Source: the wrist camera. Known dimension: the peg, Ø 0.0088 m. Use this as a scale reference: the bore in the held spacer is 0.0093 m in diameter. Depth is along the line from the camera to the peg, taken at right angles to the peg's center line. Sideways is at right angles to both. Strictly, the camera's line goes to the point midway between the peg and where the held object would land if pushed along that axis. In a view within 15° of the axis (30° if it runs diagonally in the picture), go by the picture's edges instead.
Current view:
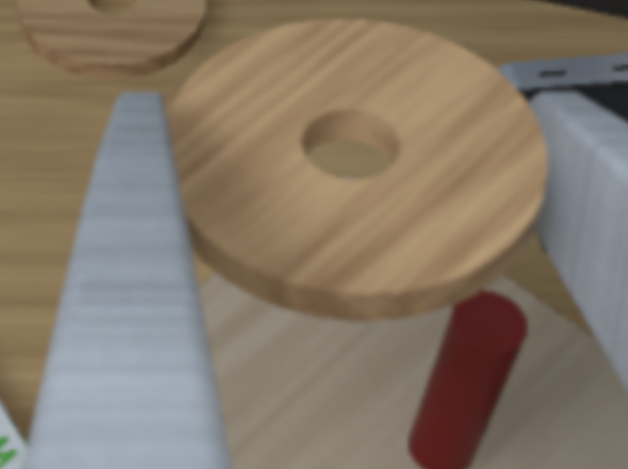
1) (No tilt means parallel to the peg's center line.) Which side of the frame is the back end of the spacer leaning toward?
Left
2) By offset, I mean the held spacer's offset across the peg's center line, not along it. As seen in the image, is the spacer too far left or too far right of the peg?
Too far left
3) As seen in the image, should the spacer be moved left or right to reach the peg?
Right
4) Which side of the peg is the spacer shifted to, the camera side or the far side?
The camera side, 12.4 mm.
